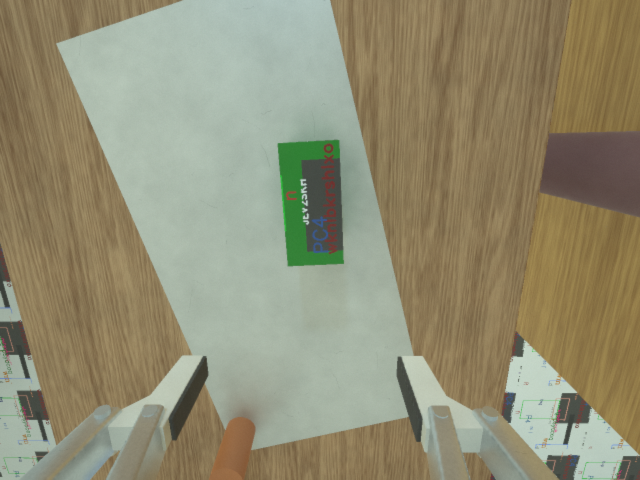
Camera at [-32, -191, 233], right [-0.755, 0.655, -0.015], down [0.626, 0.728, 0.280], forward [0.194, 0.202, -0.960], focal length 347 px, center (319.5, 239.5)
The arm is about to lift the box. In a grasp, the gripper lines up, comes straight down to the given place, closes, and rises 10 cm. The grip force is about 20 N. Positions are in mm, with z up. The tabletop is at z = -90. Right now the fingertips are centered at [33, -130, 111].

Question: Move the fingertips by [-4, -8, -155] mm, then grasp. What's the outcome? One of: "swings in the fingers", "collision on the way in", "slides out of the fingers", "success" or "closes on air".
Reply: success

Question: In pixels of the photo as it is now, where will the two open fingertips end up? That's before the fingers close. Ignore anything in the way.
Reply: [265, 239] and [357, 239]
